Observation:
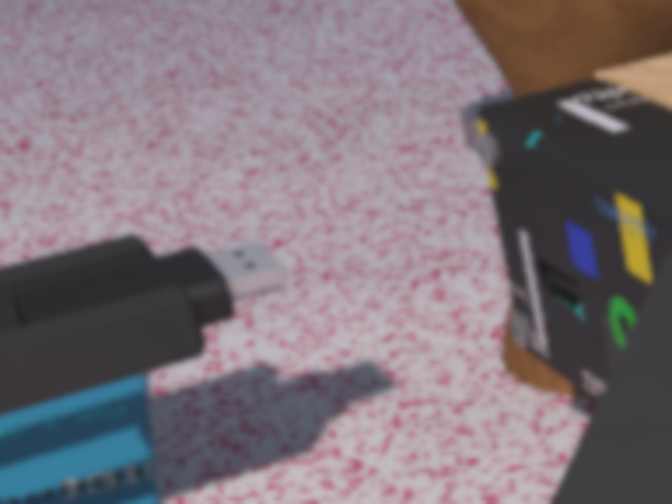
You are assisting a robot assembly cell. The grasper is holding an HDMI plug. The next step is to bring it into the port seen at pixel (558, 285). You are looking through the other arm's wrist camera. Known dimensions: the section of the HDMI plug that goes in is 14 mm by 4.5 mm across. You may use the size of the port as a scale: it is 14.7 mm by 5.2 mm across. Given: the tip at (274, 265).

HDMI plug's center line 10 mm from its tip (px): (210, 283)
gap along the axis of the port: 29 mm
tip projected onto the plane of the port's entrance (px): (450, 216)
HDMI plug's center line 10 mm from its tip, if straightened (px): (210, 283)
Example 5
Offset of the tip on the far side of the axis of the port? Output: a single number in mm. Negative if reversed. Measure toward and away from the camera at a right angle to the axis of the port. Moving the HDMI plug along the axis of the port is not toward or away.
42
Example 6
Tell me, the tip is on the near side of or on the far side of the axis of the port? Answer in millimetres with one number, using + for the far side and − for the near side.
42
